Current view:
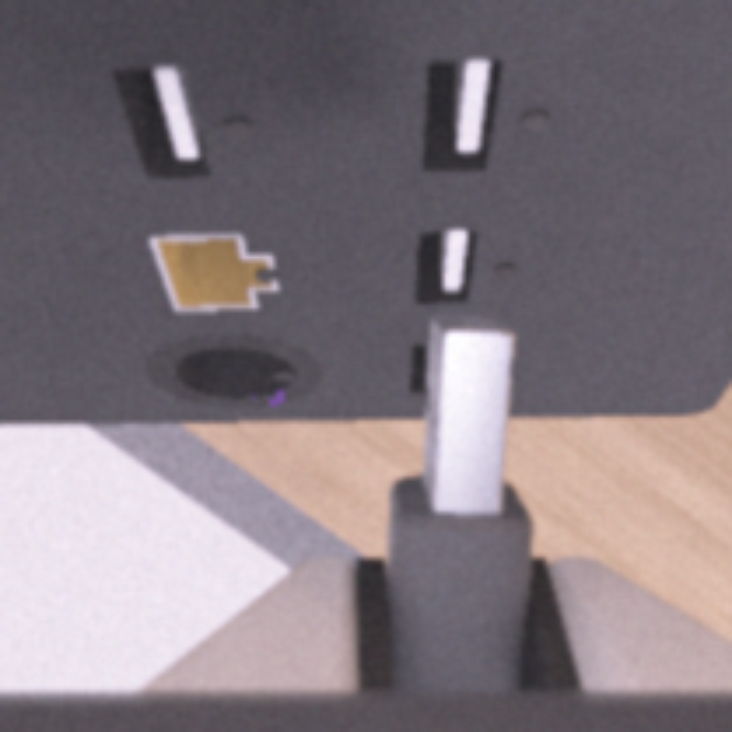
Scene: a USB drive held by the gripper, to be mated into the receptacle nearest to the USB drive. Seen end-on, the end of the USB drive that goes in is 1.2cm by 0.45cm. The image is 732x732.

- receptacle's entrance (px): [459, 120]
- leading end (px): [470, 322]
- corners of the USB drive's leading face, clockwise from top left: [431, 314], [492, 316], [515, 331], [444, 329]
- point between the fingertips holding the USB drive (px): [447, 595]
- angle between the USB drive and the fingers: 75°
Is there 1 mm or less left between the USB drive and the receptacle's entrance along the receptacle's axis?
no
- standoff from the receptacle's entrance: 14.9 mm
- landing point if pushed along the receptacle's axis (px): [465, 126]
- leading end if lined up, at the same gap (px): [464, 317]
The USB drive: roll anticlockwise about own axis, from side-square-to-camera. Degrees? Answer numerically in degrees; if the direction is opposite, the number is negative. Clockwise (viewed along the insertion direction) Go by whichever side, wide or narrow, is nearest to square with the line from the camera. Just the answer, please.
-6
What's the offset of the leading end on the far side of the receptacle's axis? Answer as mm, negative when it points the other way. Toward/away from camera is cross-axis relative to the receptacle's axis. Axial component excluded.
+0.8
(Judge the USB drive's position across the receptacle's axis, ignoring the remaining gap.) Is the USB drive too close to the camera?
No.
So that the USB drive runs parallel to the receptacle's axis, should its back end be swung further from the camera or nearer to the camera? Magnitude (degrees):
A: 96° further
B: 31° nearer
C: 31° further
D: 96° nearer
B
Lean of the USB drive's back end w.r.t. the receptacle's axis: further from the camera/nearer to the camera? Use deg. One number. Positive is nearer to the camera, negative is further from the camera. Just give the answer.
-31
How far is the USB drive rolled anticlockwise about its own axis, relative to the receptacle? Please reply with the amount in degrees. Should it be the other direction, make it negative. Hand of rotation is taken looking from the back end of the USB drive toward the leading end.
-2
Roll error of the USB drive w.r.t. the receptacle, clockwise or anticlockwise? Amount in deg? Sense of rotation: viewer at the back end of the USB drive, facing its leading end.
clockwise, 2°
